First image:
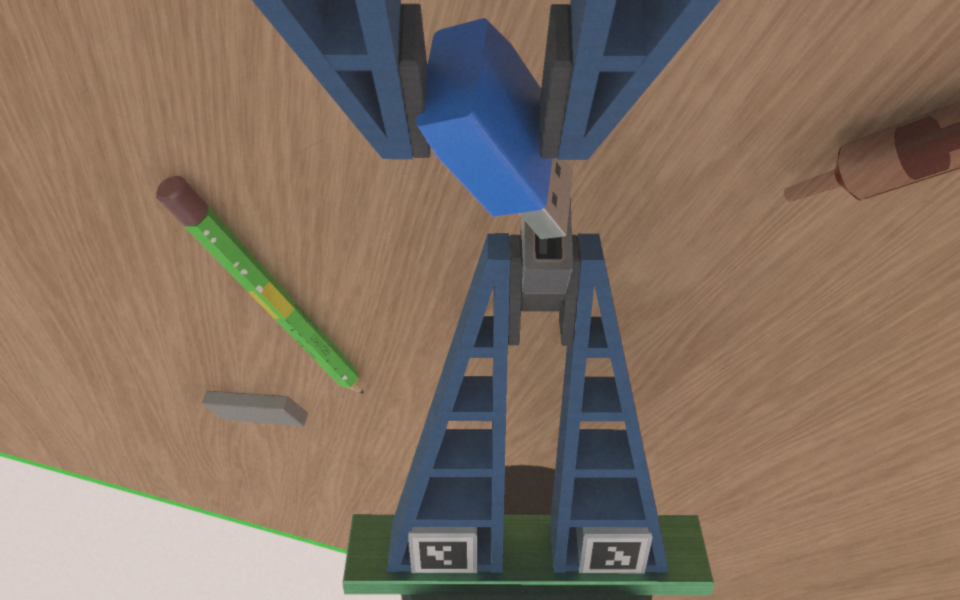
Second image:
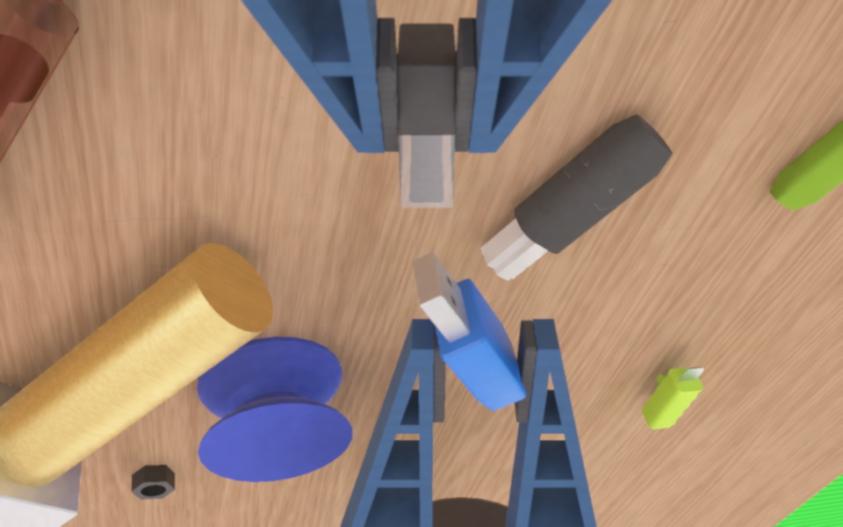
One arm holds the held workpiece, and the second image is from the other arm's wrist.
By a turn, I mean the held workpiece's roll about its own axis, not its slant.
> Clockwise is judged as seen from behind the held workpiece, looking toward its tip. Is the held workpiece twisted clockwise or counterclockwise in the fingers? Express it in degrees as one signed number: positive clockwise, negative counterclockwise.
8
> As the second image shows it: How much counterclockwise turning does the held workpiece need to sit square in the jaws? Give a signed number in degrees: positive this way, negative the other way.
-8
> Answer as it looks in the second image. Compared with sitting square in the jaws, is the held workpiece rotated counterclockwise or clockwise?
Counterclockwise
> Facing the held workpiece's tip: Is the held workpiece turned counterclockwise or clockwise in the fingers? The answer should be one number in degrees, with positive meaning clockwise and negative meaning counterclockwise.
-8
